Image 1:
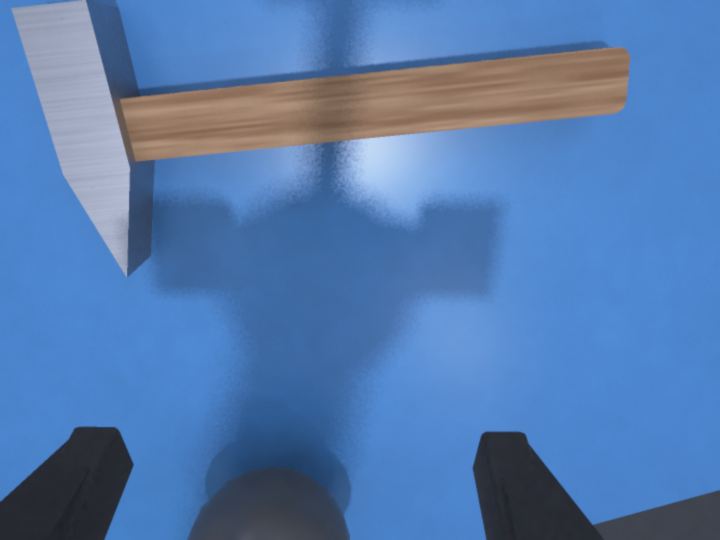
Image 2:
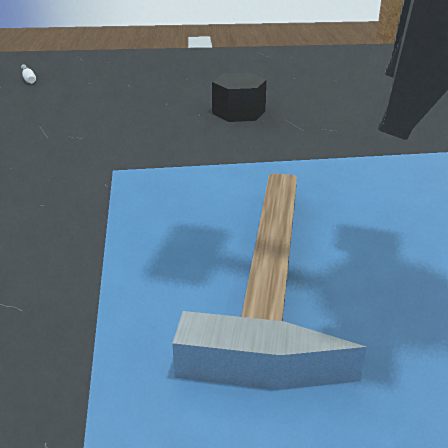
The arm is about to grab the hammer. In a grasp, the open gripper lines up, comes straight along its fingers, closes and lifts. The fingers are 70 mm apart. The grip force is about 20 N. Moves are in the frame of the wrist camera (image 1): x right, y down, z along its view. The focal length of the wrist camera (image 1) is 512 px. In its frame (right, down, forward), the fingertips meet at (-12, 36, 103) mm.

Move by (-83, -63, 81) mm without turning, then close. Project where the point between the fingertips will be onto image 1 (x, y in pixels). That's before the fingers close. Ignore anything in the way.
(95, 193)

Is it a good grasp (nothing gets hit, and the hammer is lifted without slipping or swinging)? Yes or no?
Yes

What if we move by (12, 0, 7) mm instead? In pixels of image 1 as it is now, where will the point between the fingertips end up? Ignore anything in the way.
(360, 436)

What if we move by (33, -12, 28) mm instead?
(444, 363)
